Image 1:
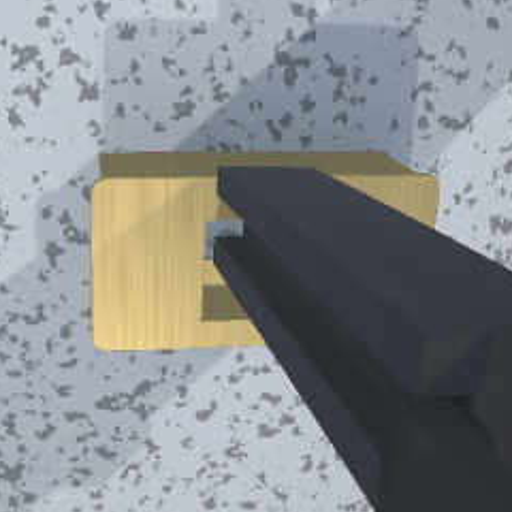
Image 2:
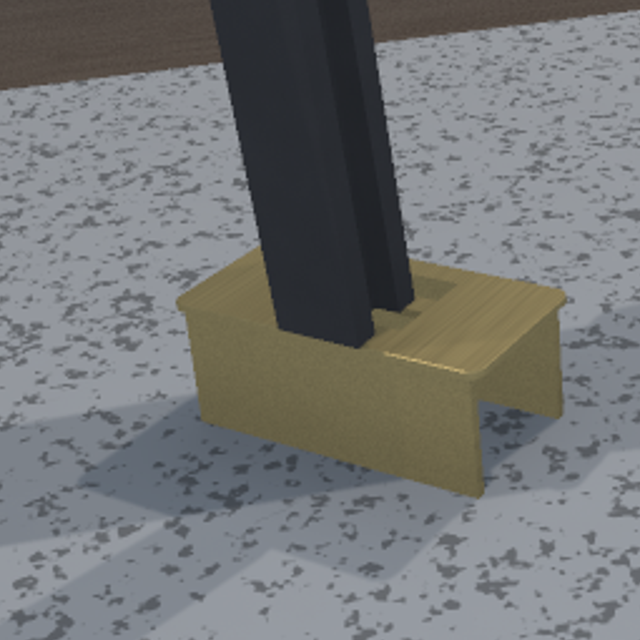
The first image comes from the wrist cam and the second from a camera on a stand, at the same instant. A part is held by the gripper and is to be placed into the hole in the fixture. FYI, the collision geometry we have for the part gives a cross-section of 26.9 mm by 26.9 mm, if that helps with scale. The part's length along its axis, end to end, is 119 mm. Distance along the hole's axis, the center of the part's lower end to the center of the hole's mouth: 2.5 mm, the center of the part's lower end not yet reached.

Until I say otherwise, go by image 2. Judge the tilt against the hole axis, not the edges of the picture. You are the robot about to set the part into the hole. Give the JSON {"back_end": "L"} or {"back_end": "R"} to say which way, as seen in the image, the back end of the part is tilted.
{"back_end": "L"}
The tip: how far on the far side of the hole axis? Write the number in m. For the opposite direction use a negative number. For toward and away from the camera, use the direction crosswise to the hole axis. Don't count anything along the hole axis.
-0.014
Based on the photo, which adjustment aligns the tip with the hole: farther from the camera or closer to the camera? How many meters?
farther, 0.014 m
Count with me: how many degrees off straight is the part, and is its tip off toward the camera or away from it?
3 degrees, away from the camera.
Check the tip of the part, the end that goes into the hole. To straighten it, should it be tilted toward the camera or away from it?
Toward the camera
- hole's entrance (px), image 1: (256, 270)
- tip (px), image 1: (263, 215)
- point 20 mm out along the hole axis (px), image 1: (274, 299)
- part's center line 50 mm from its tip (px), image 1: (324, 269)
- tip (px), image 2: (347, 314)
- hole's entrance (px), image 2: (384, 296)
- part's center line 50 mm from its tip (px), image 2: (316, 148)
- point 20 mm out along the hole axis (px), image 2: (377, 231)
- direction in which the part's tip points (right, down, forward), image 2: [0.12, 0.88, 0.47]
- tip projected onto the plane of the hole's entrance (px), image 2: (348, 322)
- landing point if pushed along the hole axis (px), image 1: (261, 212)
